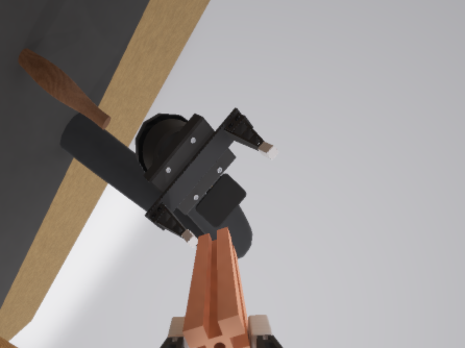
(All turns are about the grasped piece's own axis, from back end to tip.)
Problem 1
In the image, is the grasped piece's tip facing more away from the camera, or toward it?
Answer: away
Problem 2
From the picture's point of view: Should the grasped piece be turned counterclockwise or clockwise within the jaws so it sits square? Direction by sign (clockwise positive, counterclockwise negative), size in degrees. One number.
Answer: +17
